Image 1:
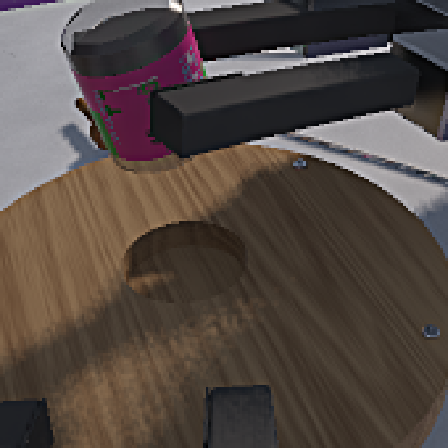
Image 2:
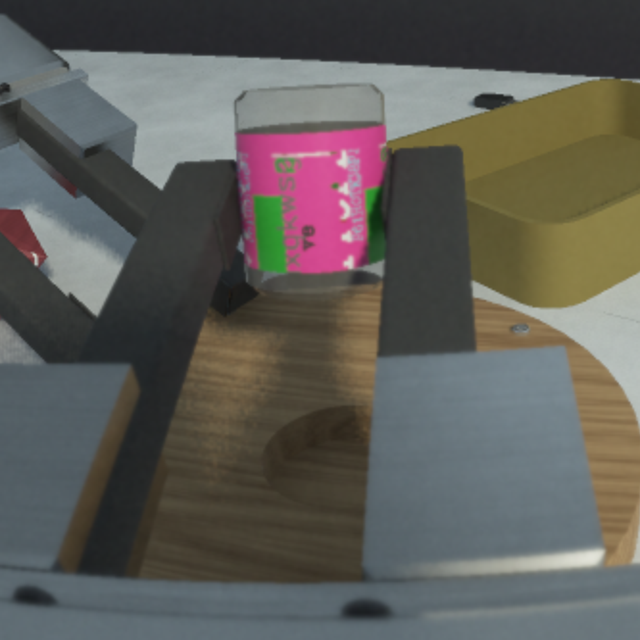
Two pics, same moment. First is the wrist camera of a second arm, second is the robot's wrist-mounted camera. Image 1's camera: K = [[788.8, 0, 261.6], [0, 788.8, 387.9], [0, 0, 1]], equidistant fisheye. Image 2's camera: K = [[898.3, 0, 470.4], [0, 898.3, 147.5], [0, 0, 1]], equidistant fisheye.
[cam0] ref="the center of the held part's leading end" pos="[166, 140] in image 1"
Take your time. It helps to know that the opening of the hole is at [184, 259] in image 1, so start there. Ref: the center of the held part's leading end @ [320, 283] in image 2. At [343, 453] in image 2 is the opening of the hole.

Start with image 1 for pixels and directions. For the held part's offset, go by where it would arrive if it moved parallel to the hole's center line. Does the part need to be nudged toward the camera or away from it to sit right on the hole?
Away from it

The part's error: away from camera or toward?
Toward the camera.

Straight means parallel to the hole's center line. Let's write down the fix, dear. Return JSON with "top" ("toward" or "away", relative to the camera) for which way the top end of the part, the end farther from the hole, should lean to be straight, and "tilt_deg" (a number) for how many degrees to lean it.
{"top": "away", "tilt_deg": 5}

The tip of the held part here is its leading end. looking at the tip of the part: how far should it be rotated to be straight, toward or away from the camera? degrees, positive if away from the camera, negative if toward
-5°

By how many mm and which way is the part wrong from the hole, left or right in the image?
1.4 mm left

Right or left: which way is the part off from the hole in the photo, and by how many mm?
Left, 1.4 mm

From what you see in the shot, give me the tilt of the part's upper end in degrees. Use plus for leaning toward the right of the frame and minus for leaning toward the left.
-12°

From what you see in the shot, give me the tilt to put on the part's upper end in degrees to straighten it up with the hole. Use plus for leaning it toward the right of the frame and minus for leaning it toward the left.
12°

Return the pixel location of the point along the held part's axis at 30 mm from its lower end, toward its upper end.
[128, 42]

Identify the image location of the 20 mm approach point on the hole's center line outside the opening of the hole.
[178, 203]

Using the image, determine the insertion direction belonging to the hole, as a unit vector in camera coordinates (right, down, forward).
[0.02, 0.65, 0.76]

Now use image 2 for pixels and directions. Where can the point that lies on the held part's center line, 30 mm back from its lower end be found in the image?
[310, 130]

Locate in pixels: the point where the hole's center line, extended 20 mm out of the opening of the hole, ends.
[332, 376]

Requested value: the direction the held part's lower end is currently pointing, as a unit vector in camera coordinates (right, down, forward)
[0.04, 0.99, 0.11]

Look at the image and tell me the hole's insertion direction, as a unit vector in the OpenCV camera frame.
[0.05, 0.94, 0.33]

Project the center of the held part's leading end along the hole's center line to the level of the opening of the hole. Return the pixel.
[343, 448]

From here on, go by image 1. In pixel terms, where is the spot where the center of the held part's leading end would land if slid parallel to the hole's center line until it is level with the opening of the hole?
[180, 262]

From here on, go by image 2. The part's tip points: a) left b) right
a

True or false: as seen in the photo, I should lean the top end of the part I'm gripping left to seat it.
True
